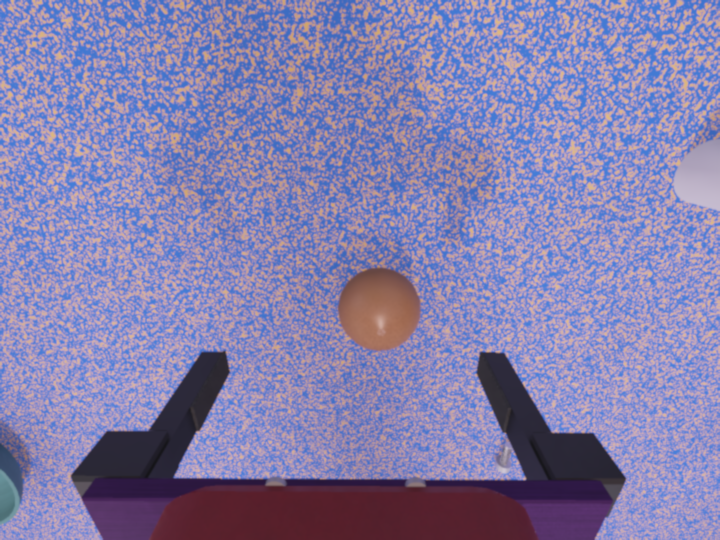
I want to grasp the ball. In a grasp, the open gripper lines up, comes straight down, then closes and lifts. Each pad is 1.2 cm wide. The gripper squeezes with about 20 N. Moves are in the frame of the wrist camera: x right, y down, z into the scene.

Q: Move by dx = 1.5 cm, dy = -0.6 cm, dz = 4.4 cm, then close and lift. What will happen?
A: It's held firmly, and lifts cleanly.

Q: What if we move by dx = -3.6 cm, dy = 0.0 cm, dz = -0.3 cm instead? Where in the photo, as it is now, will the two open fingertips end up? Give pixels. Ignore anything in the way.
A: [141, 363] and [395, 363]

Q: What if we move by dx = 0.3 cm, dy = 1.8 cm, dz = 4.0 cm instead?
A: [260, 374] and [457, 375]

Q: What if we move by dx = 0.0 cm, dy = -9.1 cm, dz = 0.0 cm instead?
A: [228, 150] and [477, 150]

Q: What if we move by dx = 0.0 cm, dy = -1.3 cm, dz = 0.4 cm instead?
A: [231, 329] and [474, 329]
